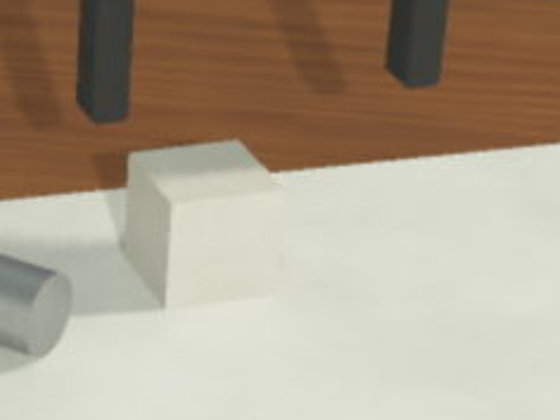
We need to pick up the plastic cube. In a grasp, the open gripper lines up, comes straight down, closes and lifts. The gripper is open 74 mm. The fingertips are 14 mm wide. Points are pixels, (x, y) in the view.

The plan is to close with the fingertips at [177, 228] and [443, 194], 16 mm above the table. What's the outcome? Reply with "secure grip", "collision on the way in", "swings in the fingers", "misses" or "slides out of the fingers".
collision on the way in
